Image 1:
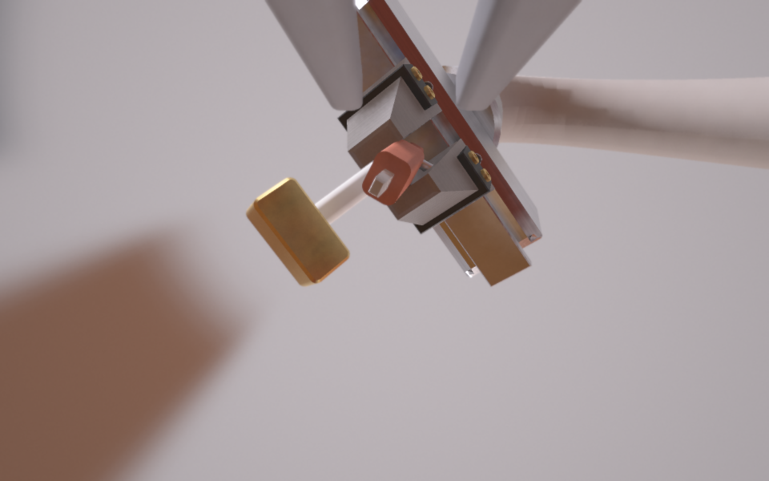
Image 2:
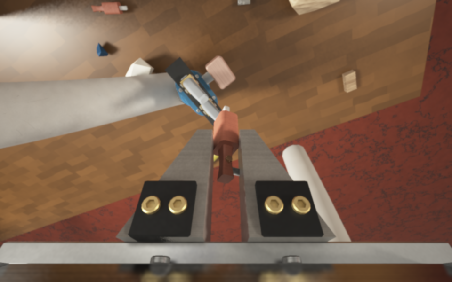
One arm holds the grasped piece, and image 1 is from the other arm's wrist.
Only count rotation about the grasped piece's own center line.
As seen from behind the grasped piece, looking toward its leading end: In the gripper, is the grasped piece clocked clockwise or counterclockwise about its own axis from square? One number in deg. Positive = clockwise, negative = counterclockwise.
25.6
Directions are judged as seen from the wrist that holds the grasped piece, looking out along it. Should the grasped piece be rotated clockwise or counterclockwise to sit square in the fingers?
Counterclockwise
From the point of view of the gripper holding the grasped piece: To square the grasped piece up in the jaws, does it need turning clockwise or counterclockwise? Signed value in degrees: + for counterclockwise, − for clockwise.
25.6
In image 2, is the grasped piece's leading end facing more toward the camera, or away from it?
Away
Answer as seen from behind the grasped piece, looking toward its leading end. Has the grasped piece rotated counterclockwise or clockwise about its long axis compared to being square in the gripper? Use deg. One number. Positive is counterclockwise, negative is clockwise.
-25.6
